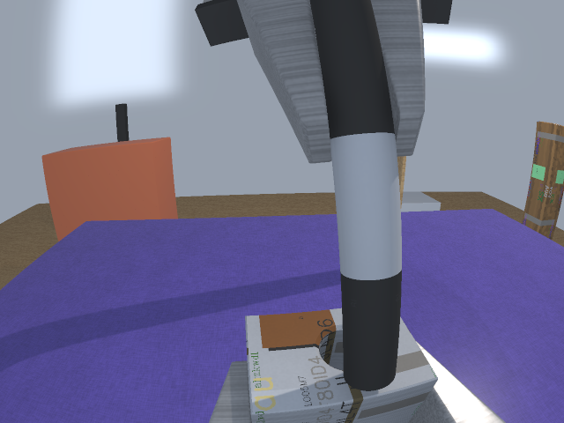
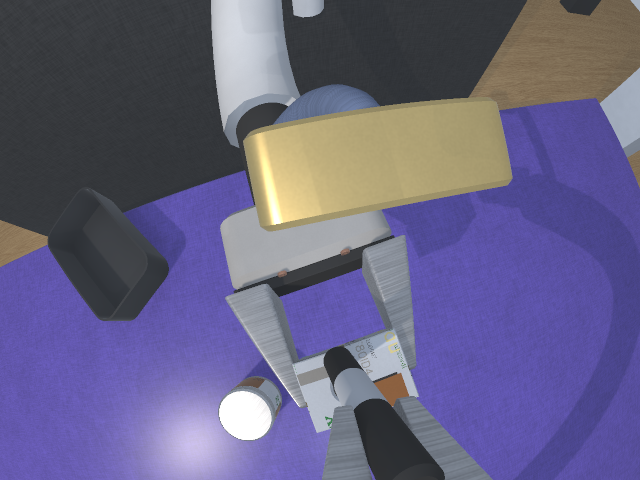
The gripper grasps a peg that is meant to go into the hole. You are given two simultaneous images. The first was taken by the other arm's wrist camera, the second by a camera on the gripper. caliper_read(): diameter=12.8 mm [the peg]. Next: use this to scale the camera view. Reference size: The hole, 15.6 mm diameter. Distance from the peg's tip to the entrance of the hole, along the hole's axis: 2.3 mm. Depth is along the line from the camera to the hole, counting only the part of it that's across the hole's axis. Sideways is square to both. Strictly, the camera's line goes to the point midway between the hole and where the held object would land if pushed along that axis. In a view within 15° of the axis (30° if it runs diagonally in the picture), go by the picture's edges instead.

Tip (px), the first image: (369, 379)
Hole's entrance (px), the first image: (346, 346)
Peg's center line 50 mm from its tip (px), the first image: (365, 167)
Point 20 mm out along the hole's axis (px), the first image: (359, 292)
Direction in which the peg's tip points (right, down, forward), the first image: [0.10, 0.99, 0.13]
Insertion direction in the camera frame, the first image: [-0.02, 0.92, 0.40]
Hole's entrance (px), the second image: (350, 385)
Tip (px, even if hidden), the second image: (337, 359)
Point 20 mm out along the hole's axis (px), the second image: (352, 393)
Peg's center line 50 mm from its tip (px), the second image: (366, 409)
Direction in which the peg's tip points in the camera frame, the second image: [-0.13, 0.04, 0.99]
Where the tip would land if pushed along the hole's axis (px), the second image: (337, 358)
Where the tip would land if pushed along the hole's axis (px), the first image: (367, 384)
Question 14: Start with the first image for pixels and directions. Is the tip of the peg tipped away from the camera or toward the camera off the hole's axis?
Toward
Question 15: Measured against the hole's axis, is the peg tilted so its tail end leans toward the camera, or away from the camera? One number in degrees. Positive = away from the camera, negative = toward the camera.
12
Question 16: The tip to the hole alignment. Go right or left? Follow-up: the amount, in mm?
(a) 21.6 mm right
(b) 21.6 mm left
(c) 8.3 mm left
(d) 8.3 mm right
c
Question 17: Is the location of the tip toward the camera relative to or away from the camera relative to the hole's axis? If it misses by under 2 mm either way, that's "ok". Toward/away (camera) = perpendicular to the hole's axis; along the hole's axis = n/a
Toward
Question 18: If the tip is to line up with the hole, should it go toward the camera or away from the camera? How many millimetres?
Away, 10.7 mm
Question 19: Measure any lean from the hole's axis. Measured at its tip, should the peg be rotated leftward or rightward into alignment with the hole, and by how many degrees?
Leftward, 13°
